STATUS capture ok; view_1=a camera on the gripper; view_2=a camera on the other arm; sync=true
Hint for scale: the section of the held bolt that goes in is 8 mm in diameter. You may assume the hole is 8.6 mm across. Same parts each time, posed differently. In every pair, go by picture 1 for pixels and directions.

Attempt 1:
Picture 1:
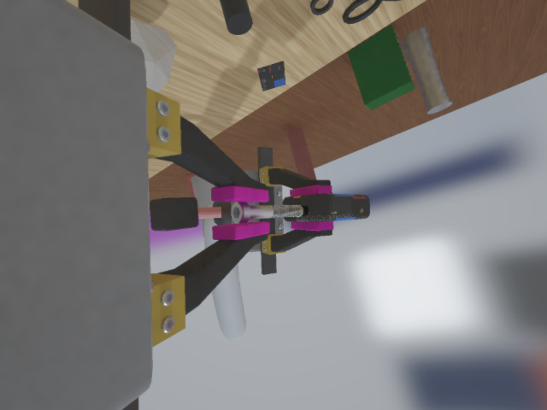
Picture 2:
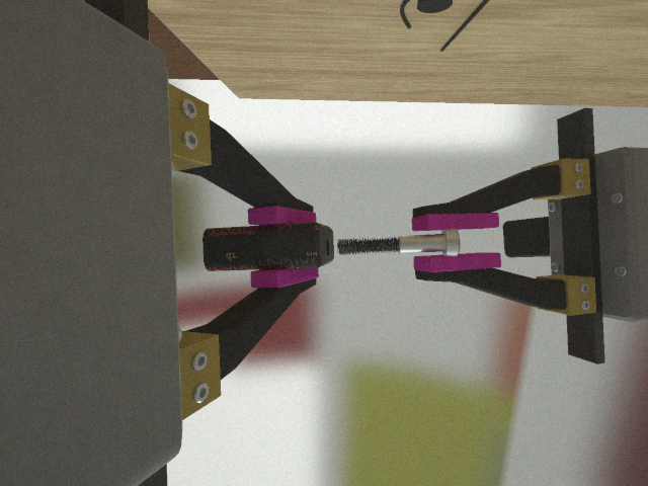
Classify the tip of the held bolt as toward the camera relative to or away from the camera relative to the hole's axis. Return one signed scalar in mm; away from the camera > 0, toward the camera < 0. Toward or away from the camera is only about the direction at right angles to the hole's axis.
0.0
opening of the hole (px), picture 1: [304, 210]
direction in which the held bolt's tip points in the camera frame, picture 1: [0.74, -0.01, 0.68]

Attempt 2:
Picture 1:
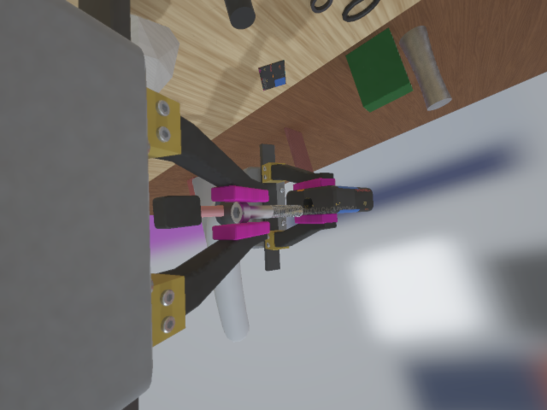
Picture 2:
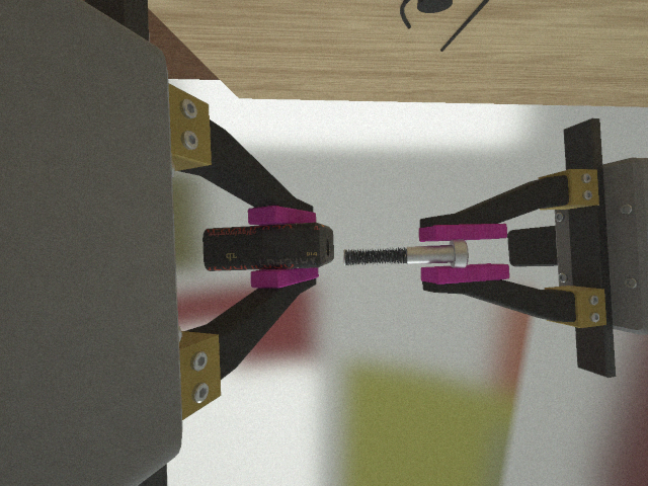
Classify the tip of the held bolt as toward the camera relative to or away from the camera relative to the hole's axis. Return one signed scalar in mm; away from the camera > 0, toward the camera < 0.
1.3
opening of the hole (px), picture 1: [307, 203]
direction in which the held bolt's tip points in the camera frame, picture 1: [0.74, -0.01, 0.68]
